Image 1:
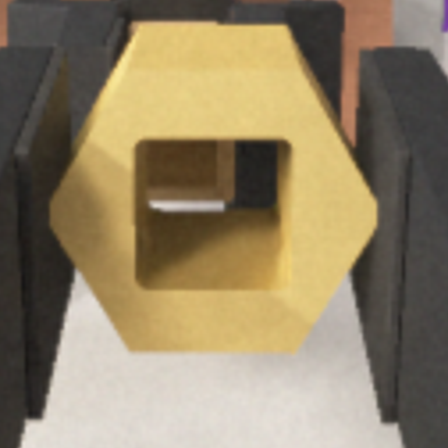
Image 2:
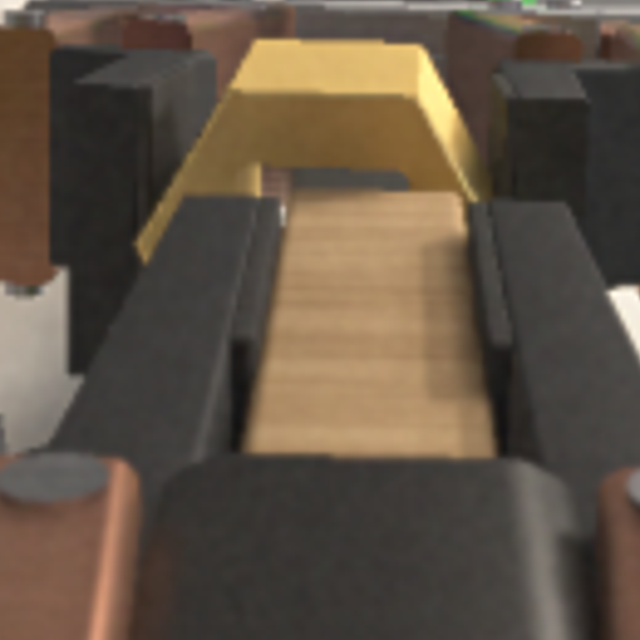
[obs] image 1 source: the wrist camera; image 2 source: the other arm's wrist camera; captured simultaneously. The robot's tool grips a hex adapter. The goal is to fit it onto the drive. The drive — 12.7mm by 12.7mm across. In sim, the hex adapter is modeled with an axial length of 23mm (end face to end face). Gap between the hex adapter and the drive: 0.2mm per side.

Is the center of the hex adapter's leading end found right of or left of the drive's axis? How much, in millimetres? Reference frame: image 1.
Right, 3.9 mm
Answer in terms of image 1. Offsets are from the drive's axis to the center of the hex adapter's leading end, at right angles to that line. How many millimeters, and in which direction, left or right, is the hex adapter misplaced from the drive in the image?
3.9 mm, right
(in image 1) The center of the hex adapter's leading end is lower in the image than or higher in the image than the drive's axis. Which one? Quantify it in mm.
Higher, 0.3 mm
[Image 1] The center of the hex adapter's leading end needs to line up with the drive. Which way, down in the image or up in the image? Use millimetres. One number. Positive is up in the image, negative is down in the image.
-0.3
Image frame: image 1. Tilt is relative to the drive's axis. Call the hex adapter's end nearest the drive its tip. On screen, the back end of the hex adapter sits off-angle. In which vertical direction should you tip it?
Up
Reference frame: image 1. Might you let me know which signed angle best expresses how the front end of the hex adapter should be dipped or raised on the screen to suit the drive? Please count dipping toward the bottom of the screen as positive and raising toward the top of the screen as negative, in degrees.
+2°
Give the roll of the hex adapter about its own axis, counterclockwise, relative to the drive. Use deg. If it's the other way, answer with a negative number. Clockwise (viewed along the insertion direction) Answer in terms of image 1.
0
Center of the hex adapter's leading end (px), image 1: (212, 145)
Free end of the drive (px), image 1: (173, 145)
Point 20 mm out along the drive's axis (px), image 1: (172, 194)
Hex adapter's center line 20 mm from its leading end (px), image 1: (213, 204)
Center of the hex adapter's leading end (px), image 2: (320, 252)
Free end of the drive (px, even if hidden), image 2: (372, 264)
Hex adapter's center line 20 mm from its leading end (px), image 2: (333, 188)
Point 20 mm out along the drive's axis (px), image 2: (374, 189)
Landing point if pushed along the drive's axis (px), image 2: (320, 259)
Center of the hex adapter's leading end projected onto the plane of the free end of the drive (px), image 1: (212, 142)
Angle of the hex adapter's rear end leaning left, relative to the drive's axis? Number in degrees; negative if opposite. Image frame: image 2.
-1
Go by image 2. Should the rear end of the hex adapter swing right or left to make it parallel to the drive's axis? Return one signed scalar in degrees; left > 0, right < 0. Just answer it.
+1
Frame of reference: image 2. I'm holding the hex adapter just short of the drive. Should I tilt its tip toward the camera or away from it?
Away from the camera.
